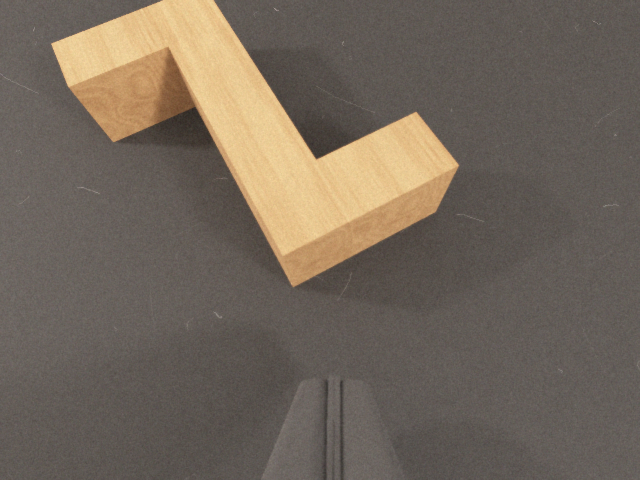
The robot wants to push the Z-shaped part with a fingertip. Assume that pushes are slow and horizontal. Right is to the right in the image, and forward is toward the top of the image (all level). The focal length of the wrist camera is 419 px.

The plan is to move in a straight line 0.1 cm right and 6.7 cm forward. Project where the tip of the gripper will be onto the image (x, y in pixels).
[334, 192]

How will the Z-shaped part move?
It slides, and turns counterclockwise by about 10° (seen from above).

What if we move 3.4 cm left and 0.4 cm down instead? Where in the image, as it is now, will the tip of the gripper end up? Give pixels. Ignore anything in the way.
[219, 395]

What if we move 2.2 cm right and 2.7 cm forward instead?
[402, 302]

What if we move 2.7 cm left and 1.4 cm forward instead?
[243, 346]

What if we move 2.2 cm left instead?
[258, 394]

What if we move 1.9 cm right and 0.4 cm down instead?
[398, 394]
